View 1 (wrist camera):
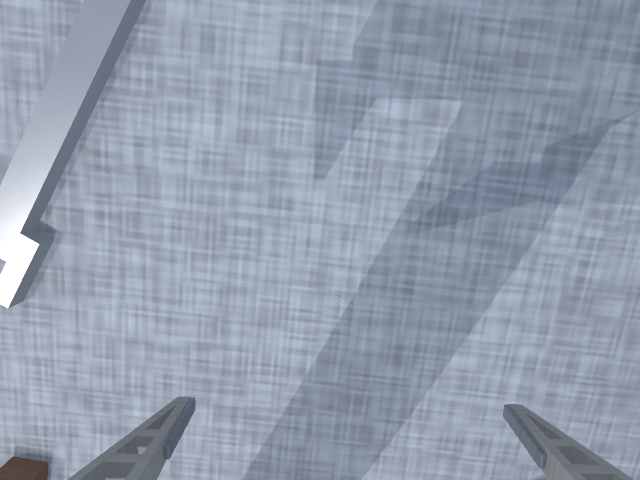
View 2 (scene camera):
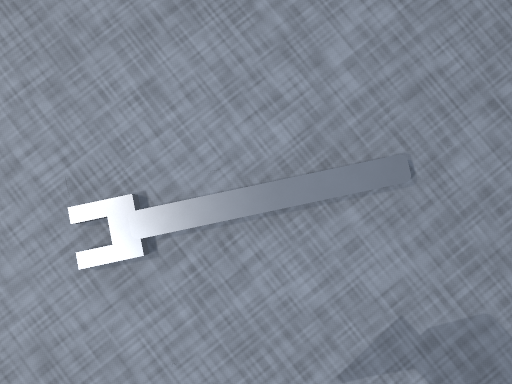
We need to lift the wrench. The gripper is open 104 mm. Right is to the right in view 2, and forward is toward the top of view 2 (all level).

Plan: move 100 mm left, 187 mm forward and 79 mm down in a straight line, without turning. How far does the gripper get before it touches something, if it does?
All the way
